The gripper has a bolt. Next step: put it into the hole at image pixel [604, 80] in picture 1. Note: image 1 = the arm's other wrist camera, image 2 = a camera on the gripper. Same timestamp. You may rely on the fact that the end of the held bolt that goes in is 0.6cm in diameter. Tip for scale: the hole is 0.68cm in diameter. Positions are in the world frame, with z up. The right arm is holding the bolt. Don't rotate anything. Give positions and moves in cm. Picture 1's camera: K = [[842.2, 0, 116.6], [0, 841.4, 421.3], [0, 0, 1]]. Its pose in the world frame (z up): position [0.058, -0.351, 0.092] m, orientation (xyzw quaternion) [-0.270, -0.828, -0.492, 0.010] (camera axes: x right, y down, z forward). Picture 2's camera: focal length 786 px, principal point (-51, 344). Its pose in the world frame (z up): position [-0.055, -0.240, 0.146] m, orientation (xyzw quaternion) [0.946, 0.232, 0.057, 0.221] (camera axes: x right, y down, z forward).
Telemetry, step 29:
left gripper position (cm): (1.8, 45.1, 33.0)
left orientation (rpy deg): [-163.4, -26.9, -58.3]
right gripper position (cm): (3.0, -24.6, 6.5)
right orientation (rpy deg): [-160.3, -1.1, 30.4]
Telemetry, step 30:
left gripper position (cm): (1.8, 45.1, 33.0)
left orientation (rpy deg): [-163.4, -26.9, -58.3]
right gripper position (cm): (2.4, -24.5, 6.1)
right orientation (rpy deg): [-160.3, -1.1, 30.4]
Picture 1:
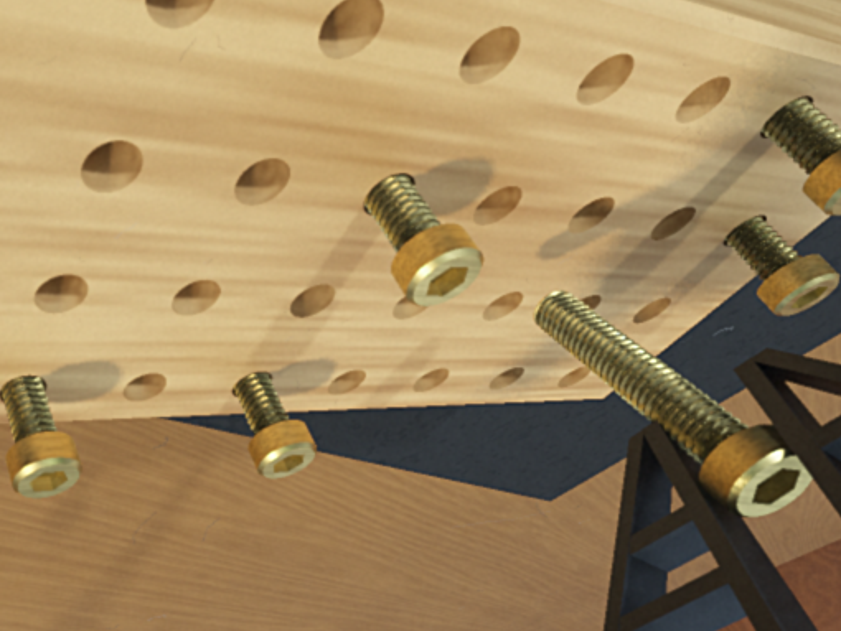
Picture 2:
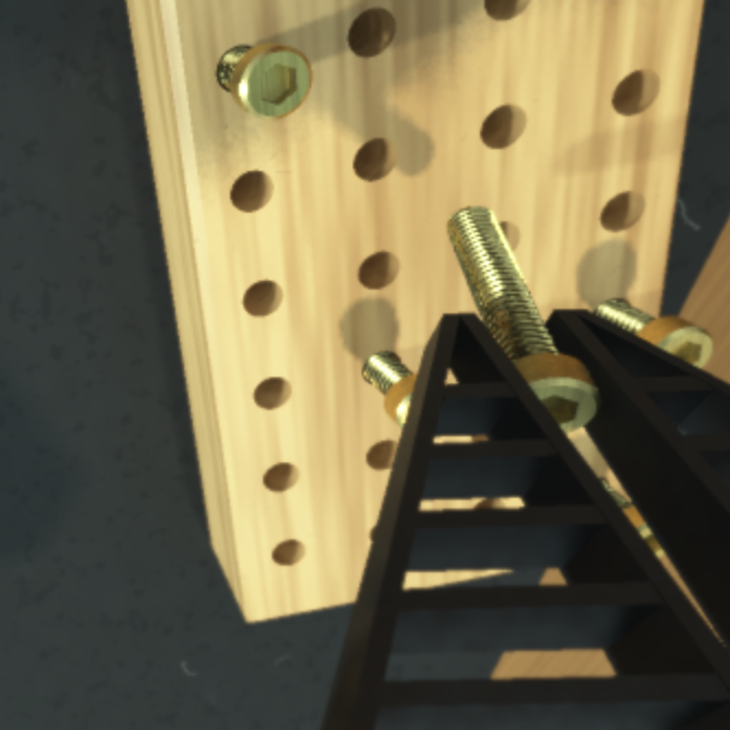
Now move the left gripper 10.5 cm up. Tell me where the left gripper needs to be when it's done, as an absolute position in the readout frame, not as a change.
(1.8, 45.1, 43.5)
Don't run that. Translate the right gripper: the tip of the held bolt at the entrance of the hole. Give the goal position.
(1.1, -27.0, 5.0)
